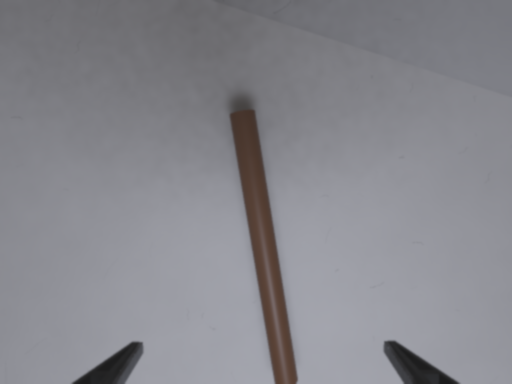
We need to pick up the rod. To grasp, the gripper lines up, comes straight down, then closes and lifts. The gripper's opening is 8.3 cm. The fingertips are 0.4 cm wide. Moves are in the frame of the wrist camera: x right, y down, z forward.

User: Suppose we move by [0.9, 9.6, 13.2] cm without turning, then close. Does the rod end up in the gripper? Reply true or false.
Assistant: false

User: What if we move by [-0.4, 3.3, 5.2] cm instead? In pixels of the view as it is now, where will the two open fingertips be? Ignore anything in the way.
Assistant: [173, 358] and [333, 357]

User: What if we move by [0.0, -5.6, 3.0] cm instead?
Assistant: [169, 187] and [354, 185]
